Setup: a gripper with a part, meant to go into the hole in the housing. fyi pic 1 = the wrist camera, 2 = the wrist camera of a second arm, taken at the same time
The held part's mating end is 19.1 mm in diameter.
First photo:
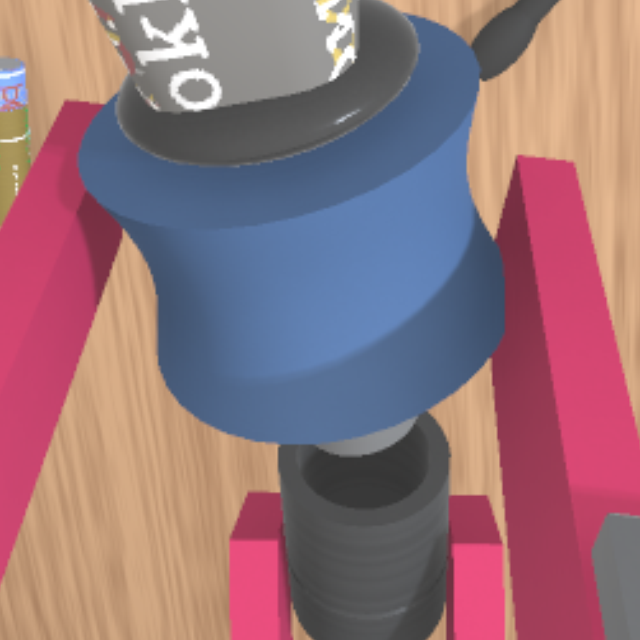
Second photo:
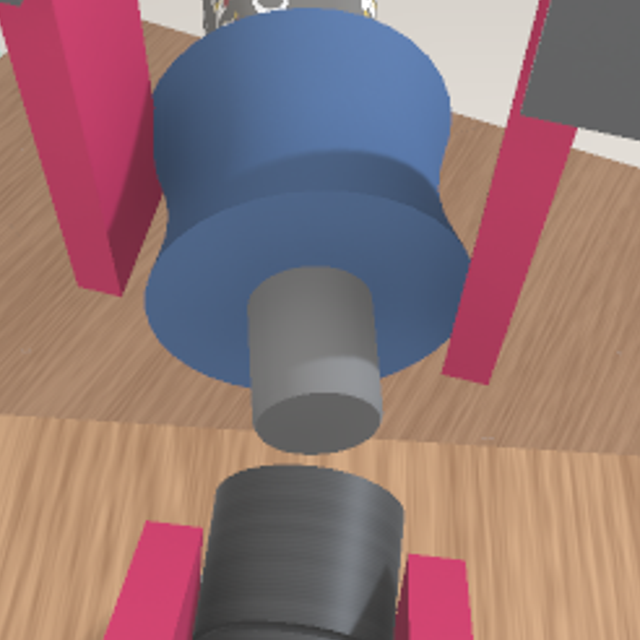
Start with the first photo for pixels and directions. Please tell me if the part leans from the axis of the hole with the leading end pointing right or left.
right

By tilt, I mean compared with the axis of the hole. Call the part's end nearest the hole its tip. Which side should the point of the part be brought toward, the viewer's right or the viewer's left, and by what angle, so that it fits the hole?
The viewer's left, 10°

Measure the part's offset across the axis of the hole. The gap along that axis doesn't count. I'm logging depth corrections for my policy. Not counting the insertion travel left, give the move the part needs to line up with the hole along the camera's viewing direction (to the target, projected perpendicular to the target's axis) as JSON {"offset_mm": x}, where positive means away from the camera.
{"offset_mm": 2.0}

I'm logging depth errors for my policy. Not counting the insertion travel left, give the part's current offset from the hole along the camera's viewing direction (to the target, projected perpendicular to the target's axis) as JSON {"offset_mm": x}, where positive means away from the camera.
{"offset_mm": -2.0}
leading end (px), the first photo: (359, 408)
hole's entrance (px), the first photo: (363, 453)
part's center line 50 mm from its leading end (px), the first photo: (281, 129)
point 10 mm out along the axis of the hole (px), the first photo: (361, 409)
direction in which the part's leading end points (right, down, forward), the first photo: [0.23, 0.83, 0.51]
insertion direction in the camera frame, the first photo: [0.07, 0.83, 0.55]
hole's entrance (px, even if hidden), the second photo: (309, 508)
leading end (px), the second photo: (318, 425)
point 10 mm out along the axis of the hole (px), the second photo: (317, 447)
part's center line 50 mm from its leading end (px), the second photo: (299, 156)
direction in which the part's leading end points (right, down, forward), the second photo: [0.05, 0.92, -0.38]
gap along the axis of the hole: 12.5 mm
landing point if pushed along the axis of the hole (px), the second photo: (308, 502)
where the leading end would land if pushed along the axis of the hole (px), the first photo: (361, 463)

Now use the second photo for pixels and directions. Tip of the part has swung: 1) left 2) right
2

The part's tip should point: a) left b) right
a
